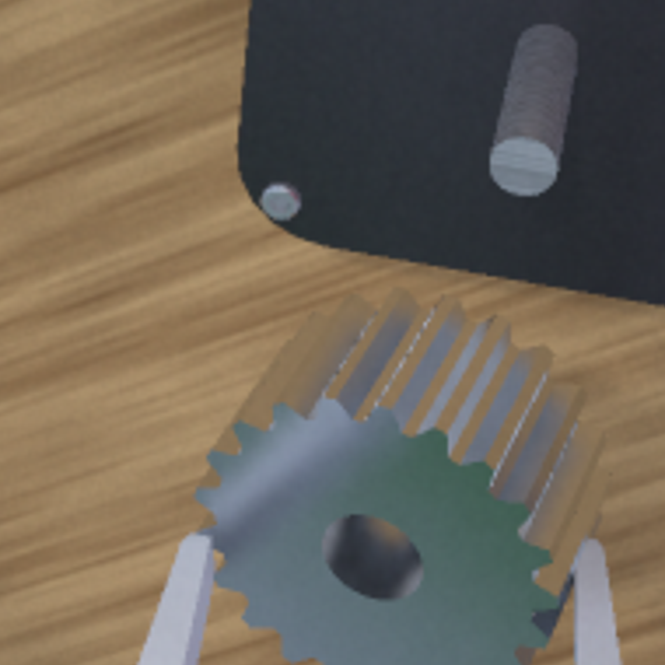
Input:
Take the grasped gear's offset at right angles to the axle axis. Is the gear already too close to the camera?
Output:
Yes
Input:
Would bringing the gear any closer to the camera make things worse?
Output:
Yes
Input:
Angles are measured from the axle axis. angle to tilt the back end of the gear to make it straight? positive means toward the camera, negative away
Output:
+2°
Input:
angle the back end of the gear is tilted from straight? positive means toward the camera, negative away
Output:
-2°
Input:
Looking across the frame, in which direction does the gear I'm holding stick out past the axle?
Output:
To the left.
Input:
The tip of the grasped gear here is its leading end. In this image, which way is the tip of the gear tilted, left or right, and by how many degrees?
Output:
Right, 11 degrees
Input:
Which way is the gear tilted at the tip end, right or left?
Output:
Right
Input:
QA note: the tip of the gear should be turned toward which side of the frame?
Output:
Left
